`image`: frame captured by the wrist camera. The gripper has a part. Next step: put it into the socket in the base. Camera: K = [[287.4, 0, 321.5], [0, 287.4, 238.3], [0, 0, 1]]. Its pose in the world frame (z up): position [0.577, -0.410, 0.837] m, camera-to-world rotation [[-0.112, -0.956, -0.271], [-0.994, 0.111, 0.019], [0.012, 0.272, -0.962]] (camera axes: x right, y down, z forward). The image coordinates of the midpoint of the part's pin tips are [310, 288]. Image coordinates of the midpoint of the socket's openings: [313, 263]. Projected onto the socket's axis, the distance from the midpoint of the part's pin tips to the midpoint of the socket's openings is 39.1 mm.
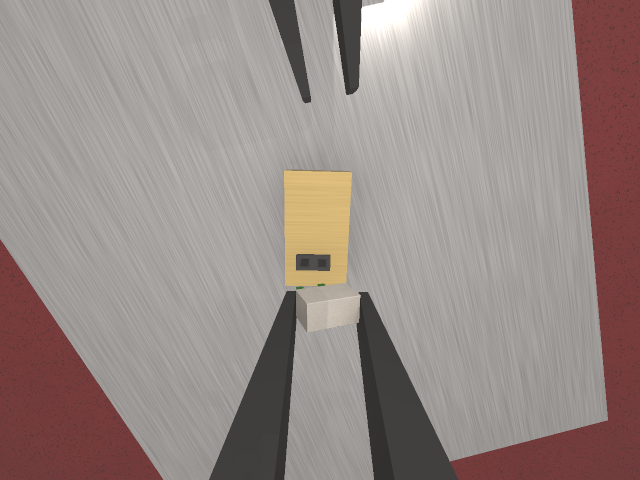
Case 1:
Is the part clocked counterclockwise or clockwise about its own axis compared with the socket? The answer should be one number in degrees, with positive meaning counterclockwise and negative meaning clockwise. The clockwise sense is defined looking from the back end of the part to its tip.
0
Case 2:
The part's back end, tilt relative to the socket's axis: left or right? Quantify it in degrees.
Right, 20°
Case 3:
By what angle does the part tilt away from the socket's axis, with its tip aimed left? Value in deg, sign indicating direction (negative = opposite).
20
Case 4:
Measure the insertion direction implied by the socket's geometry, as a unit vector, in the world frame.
[0.00, 0.00, -1.00]
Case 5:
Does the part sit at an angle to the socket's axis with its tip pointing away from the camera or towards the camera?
Away
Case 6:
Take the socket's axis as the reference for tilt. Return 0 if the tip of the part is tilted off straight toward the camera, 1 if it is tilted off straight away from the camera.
1
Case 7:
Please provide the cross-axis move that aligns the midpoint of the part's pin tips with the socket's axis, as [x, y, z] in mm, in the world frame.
[-0.7, -0.8, 0.0]
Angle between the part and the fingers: 30°
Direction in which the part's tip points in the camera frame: [-0.37, -0.18, 0.91]
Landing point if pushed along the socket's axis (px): [311, 262]
